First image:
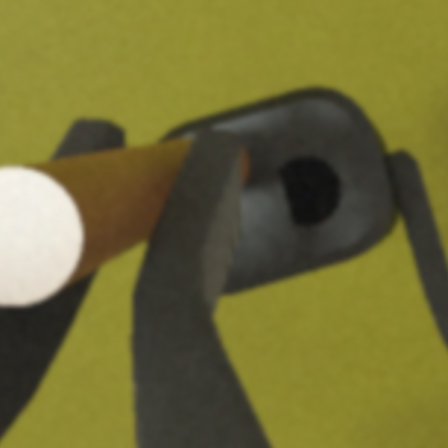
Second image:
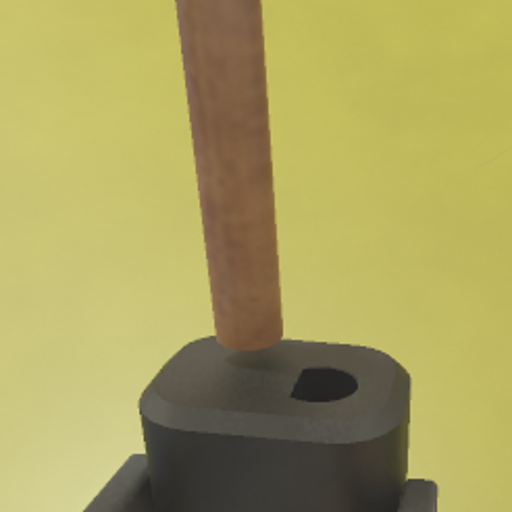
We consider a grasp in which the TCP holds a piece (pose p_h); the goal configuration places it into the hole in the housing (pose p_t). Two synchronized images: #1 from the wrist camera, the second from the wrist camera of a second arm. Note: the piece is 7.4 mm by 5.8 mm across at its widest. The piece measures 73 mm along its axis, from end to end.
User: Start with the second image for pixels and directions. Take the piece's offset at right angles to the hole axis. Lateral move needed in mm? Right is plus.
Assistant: 7.2 mm
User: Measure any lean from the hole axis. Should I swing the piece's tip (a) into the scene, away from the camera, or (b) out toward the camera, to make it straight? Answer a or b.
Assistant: b
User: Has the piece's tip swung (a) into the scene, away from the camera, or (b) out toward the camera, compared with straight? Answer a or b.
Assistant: a
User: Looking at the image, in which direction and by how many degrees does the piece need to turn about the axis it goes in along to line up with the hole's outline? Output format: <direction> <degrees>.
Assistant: counterclockwise 21
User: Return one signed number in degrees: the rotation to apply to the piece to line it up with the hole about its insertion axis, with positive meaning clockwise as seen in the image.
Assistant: -21
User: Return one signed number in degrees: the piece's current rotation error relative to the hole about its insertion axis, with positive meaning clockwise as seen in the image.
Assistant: 21
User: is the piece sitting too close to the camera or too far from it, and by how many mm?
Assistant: too far from the camera, 7.5 mm
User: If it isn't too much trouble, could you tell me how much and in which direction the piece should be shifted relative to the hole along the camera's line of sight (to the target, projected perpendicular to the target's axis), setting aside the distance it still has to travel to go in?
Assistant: 7.5 mm toward the camera
